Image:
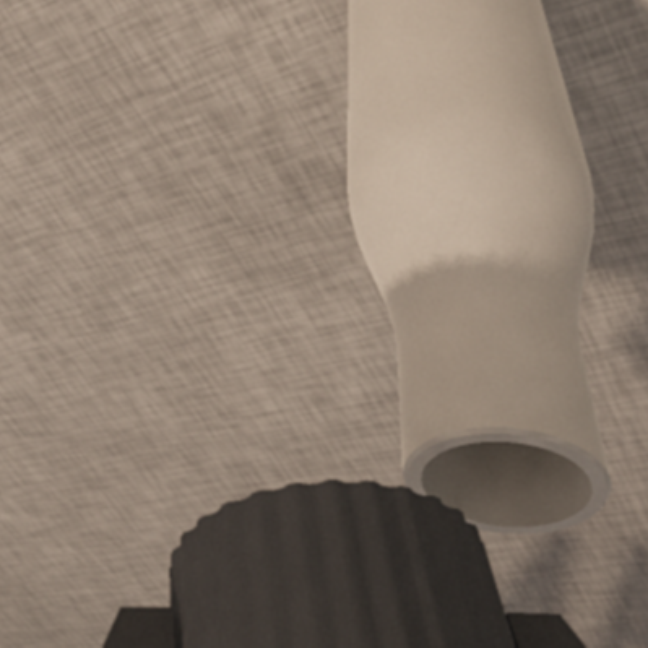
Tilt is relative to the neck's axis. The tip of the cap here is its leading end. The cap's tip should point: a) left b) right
b
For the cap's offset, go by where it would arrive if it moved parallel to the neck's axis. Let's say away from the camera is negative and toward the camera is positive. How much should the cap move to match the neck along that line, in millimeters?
-14.7 mm
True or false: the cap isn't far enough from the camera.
True
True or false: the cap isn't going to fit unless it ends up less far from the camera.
False
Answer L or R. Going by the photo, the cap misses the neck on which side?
L
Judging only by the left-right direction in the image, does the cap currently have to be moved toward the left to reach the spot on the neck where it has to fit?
No
